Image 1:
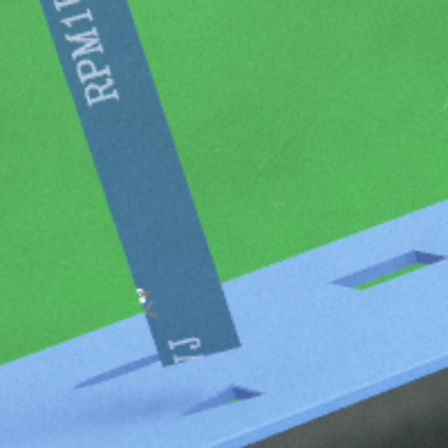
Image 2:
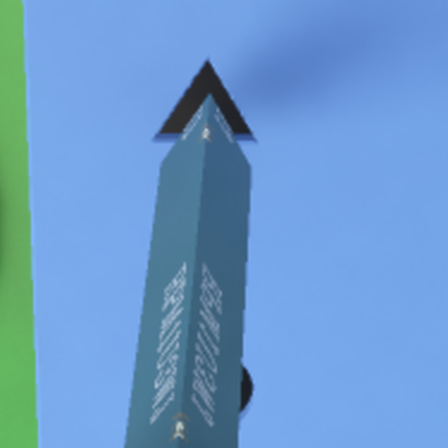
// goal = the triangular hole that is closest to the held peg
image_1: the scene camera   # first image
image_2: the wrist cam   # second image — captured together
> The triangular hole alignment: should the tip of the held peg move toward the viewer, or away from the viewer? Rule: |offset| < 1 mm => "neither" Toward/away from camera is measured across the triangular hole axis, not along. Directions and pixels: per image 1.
neither
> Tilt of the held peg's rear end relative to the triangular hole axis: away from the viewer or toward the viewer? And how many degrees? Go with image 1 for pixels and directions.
Toward, 2 degrees
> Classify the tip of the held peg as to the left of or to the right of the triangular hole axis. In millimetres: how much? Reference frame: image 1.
0.0 mm
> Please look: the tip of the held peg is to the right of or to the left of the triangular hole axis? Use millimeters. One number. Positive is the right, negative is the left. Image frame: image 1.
0.0
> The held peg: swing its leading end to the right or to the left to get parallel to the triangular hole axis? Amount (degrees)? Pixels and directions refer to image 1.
Left, 1 degree
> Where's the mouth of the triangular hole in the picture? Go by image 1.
x=222, y=399
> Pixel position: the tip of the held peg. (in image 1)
x=206, y=350
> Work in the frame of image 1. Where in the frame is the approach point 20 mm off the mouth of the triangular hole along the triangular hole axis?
x=170, y=235
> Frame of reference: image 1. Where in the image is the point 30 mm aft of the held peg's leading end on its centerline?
x=124, y=104
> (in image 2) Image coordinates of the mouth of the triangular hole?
x=206, y=114
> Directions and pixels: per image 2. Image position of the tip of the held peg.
x=207, y=141
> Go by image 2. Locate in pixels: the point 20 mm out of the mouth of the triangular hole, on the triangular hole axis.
x=203, y=210
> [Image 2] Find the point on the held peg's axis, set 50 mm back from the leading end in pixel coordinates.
x=182, y=418
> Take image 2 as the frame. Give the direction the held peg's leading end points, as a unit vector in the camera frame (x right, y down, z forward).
[0.10, -0.60, 0.80]
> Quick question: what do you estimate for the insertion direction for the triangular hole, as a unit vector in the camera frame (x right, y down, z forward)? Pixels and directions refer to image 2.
[0.07, -0.62, 0.79]
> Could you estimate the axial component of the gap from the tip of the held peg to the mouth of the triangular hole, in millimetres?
6.0 mm
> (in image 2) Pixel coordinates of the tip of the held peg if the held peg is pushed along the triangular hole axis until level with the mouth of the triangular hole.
x=208, y=114
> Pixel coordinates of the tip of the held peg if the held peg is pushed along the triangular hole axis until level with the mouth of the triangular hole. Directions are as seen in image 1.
x=222, y=398
